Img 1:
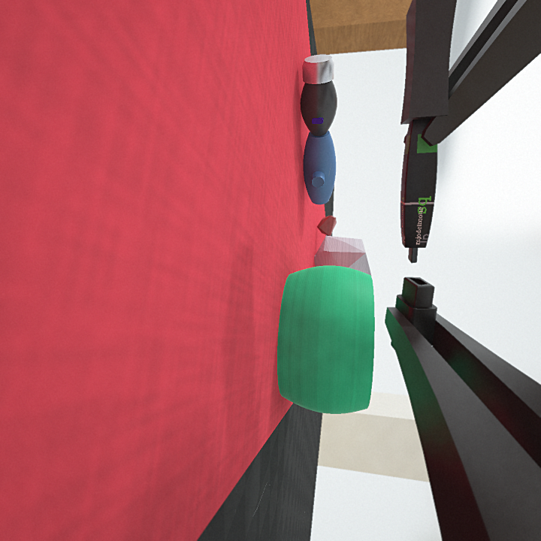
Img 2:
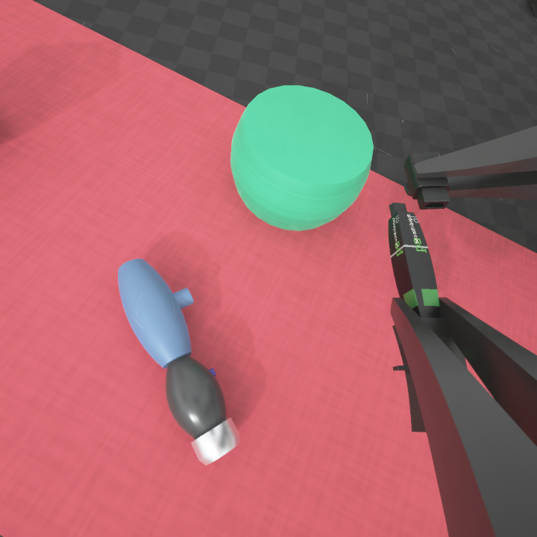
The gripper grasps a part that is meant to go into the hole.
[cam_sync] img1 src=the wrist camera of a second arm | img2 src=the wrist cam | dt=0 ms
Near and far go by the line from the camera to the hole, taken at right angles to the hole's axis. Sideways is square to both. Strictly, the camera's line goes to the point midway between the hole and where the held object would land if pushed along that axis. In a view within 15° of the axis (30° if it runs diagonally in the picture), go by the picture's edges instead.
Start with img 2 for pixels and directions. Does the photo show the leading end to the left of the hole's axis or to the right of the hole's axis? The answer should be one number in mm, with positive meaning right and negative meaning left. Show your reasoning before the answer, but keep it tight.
Leading end at (398, 204), hole at (434, 205)
Gap along the axis ≈ 2.6 mm
Pushed straight in, it lands at (396, 199)
Its miss has a component of 35.1 px left
Scale that way ≈ 2.84 px/mm
Offset = 35.1 / 2.84 = 12.4 mm
Final answer: -12.4
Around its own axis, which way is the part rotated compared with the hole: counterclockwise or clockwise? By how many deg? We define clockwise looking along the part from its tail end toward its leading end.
Clockwise, 13 deg
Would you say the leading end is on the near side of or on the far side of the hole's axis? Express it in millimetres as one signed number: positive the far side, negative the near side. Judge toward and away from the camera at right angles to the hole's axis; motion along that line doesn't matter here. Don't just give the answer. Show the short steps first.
Img 2: leading end at (398, 204), hole at (434, 205)
Img 1: leading end at (412, 260), hole at (418, 281)
Let g be the gap along the axis, d the offset away from img 2's camera, and s the offset to the right in img 2
s ≈ -12.4 mm
In img 2 it looks -4.6 mm out along the axis: 0.83 g + 0.55 d + 0.03 s = -4.6
In img 1 it looks 6.8 mm out along the axis: 0.97 g - 0.21 d - 0.16 s = 6.8
Solving: g = 2.5 mm, d = -11.4 mm
Final answer: -11.4
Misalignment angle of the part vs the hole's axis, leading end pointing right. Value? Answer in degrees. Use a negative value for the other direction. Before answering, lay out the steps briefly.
Leading end at (398, 204)
30 mm back along its center line: (414, 277)
If it were straight, that would be at (415, 274)
The difference has a component of 1.6 px left
At about 3.16 px/mm, that's 1.6 / 3.16 = 0.5 mm
Its tail end leans asin(0.5 / 30) = 1° that way, so its leading end points right
Final answer: 1
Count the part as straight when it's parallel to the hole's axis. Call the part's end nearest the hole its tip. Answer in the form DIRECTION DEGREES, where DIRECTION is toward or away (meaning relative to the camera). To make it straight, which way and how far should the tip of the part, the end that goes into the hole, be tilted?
away 4
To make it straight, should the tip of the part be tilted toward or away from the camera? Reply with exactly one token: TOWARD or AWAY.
AWAY
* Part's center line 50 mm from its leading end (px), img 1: (423, 105)
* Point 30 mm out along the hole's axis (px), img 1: (432, 180)
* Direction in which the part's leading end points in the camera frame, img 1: [0.05, 0.96, 0.28]
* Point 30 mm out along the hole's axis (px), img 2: (455, 273)
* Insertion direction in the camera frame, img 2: [-0.02, -0.88, 0.47]
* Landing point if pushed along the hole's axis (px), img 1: (411, 268)
